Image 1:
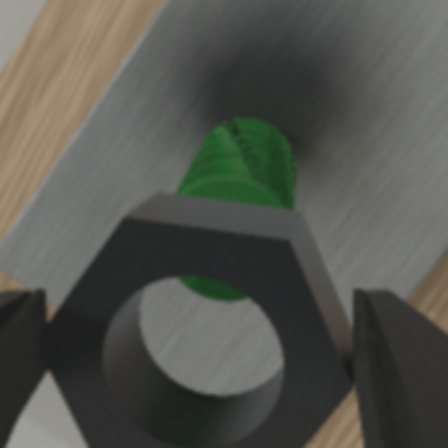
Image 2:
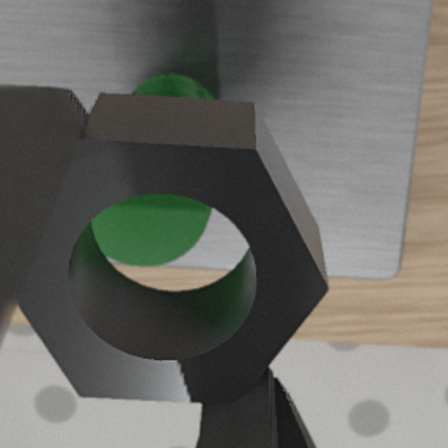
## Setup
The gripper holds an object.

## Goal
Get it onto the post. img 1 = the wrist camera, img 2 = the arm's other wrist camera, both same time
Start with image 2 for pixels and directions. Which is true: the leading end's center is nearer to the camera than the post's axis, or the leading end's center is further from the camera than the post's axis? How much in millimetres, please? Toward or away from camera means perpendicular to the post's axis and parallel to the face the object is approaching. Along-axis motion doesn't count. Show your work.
Image 2: leading end at (173, 218), post at (142, 205)
Image 1: leading end at (217, 320), post at (227, 240)
Let g be the gap along the axis, d the offset away from image 2's camera, and s the offset to the right in image 2
s ≈ 4.3 mm
In image 2 it looks 0.2 mm out along the axis: 0.31 g + 0.95 d - 0.05 s = 0.2
In image 1 it looks 10.4 mm out along the axis: 0.28 g - 0.55 d + 0.79 s = 10.4
Solving: g = 15.8 mm, d = -4.7 mm
Final answer: nearer, 4.7 mm

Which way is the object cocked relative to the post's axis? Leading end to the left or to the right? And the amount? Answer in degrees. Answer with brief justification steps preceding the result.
Leading end at (173, 218)
10 mm back along its center line: (167, 252)
If it were straight, that would be at (166, 244)
The difference has a component of 2.8 px to the right
At about 8.59 px/mm, that's 2.8 / 8.59 = 0.3 mm
Its tail end leans asin(0.3 / 10) = 2° that way, so its leading end points to the left
Final answer: left, 2°

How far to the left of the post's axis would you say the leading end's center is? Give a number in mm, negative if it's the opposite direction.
-4.3

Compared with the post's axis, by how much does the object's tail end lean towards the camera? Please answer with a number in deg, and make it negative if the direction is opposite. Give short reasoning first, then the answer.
Leading end at (173, 218)
10 mm back along its center line: (167, 252)
If it were straight, that would be at (166, 244)
The difference has a component of 8.0 px further from the camera
At about 8.03 px/mm, that's 8.0 / 8.03 = 1.0 mm
Its tail end leans asin(1.0 / 10) = 6° that way, so its leading end points nearer to the camera
Final answer: -6
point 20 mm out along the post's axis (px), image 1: (216, 284)
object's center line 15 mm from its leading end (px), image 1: (195, 359)
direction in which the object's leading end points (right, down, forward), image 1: [0.09, -0.25, 0.96]
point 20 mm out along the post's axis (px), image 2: (126, 253)
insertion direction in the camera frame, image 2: [0.00, -0.30, 0.95]
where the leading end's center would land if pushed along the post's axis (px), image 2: (181, 183)
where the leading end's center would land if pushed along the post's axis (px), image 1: (226, 282)

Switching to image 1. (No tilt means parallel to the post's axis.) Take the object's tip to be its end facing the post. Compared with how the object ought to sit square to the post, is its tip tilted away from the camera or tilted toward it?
Away from the camera

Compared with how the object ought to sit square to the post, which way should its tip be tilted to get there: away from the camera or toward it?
Toward it
